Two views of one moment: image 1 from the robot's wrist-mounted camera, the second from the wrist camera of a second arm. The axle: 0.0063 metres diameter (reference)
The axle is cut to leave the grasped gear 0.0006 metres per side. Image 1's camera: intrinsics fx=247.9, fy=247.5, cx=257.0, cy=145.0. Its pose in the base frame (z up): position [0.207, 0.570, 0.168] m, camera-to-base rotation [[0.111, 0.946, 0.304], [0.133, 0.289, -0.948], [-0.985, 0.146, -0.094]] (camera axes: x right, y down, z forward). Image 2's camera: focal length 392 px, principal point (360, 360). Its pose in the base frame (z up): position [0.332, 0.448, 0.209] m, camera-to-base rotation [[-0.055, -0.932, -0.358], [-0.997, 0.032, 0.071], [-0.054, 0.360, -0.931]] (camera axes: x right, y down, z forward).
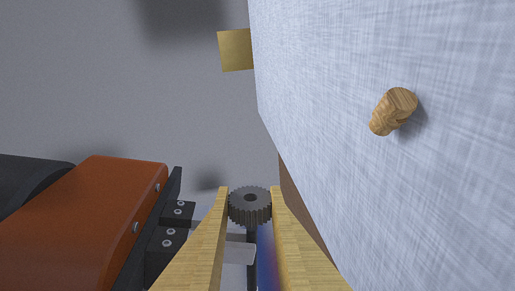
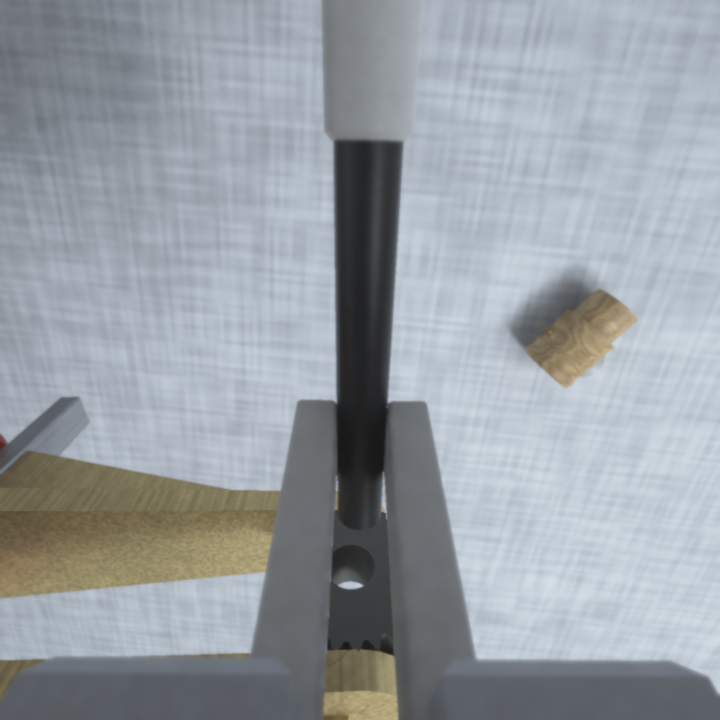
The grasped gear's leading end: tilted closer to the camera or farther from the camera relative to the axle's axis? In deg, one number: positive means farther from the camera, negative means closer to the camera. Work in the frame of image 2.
0.6
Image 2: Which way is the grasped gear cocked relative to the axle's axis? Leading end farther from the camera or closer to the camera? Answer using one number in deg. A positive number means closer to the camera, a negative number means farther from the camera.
-0.6
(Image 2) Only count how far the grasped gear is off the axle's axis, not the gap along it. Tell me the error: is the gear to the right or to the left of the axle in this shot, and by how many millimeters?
To the left, 1 millimeter
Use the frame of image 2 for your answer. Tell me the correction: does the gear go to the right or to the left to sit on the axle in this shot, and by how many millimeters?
To the right, 1 millimeter
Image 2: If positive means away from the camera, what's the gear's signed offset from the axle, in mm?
-1 mm
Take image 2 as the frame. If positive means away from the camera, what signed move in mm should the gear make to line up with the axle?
+1 mm
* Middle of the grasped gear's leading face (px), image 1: (250, 212)
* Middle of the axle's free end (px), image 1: (251, 227)
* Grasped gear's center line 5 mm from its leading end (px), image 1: (250, 204)
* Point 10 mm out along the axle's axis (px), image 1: (251, 212)
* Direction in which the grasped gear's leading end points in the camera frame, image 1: [0.00, 0.93, 0.37]
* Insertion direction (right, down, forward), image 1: [-0.01, 0.93, 0.37]
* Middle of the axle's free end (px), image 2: (359, 511)
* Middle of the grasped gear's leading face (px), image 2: (350, 565)
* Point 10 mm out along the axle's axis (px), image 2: (358, 557)
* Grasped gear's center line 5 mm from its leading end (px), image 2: (350, 586)
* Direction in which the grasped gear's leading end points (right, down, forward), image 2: [0.02, -0.89, -0.45]
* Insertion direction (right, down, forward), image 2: [0.02, -0.89, -0.46]
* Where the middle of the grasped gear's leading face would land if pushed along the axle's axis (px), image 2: (351, 515)
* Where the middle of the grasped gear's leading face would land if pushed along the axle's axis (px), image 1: (250, 229)
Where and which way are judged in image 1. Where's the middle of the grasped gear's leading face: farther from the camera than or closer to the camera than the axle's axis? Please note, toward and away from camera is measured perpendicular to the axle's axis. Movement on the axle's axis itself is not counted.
Closer
